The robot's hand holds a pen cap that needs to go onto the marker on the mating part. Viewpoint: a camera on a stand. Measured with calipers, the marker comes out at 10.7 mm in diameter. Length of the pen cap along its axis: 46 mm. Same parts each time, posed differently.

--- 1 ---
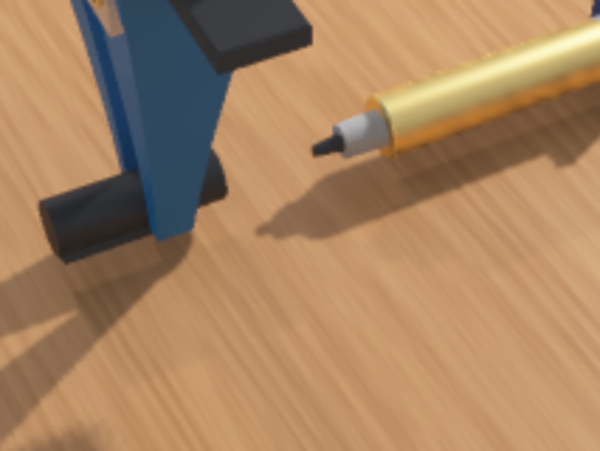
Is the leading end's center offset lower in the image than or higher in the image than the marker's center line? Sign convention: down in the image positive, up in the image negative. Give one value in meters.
-0.0037
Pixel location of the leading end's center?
(216, 171)
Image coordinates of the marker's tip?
(313, 151)
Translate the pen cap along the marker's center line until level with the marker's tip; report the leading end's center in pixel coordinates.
(305, 139)
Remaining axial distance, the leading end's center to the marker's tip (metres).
0.0262 m

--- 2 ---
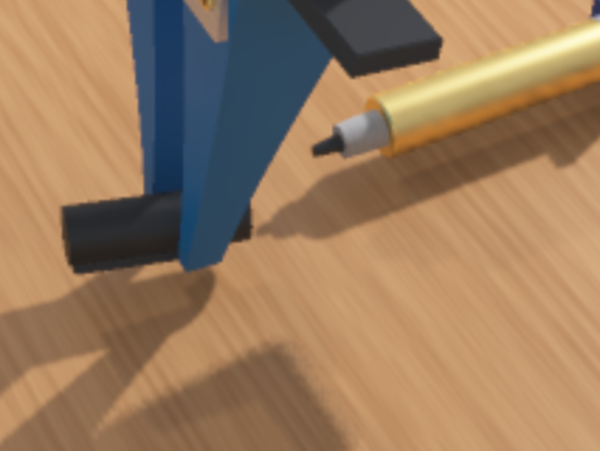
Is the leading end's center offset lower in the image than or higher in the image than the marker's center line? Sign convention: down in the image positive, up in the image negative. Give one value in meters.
0.0086
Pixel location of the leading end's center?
(246, 211)
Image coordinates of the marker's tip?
(313, 151)
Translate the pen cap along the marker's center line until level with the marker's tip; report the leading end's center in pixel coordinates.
(334, 178)
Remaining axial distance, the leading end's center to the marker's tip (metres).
0.0255 m

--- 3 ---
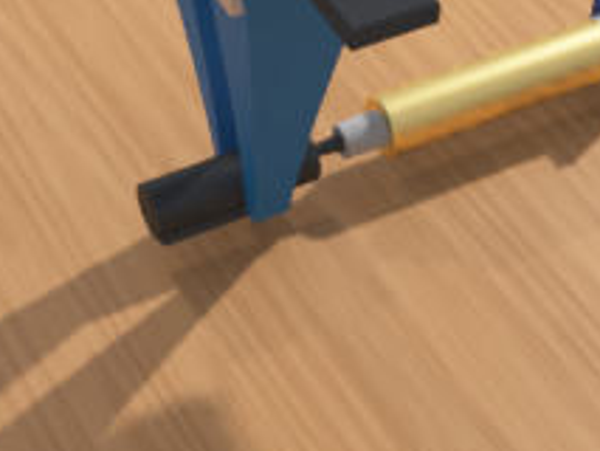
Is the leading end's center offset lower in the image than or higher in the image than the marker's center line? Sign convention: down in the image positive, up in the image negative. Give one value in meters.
-0.0001
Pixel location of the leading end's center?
(308, 153)
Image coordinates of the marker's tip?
(313, 151)
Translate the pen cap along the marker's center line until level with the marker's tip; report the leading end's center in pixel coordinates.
(313, 151)
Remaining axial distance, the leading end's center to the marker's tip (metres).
0.0014 m

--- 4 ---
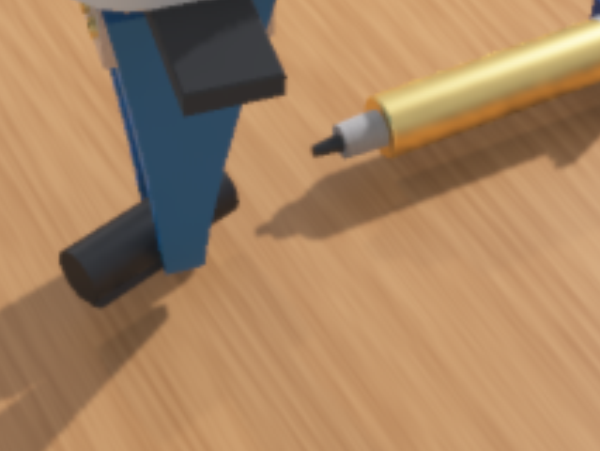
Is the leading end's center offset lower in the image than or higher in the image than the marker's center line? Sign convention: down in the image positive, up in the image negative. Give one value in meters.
0.0001
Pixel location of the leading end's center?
(220, 185)
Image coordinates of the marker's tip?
(313, 151)
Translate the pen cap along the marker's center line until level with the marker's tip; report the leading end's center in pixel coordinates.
(313, 151)
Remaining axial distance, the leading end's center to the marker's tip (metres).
0.0273 m

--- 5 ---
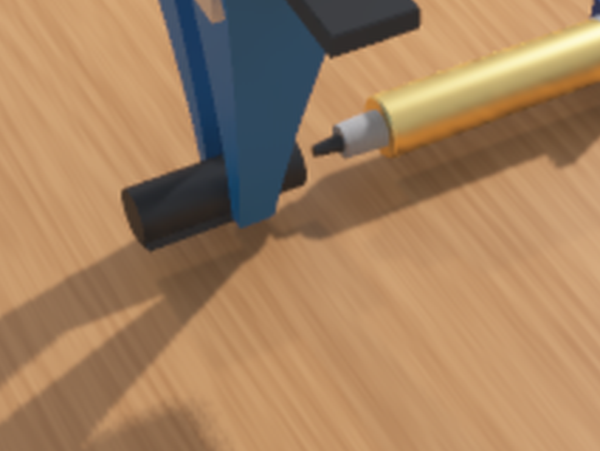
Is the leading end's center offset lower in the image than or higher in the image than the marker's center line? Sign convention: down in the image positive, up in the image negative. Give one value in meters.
0.0000
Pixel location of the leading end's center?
(294, 158)
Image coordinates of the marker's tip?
(313, 151)
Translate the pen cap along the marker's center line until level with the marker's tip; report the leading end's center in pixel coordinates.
(313, 151)
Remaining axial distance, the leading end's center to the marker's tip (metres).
0.0056 m

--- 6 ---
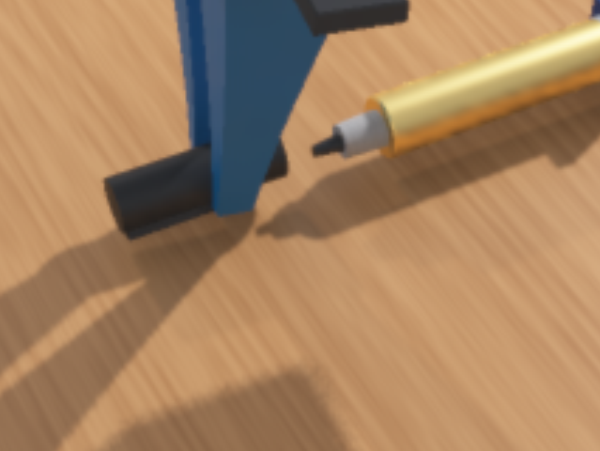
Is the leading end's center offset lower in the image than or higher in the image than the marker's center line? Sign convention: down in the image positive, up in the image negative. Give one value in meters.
-0.0038
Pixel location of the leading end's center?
(277, 149)
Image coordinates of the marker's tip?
(313, 151)
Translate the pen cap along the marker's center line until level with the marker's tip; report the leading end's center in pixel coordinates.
(304, 139)
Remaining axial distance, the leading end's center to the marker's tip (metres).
0.0080 m
